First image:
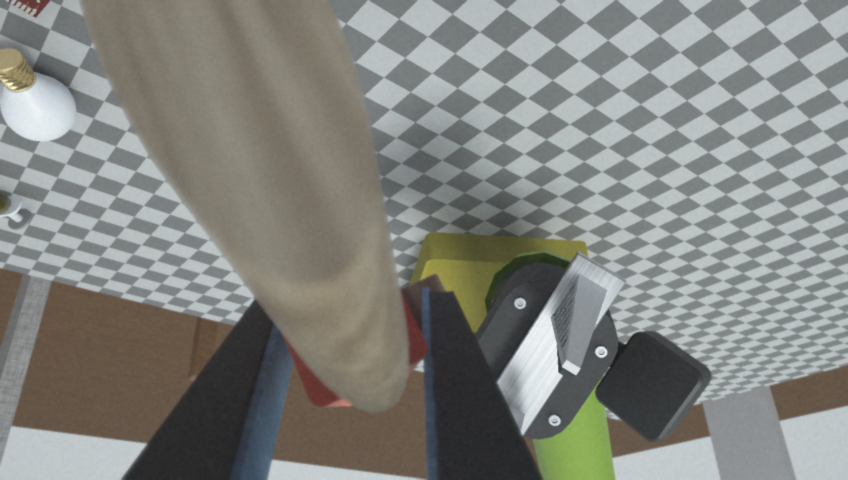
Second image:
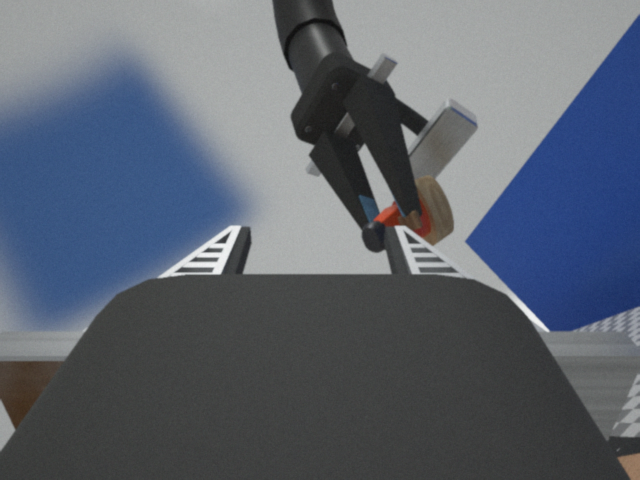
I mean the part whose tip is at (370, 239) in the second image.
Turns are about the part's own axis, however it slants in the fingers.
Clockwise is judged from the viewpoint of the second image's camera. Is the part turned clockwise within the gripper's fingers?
Yes
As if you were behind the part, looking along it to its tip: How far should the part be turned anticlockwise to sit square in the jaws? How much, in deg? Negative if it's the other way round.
-24
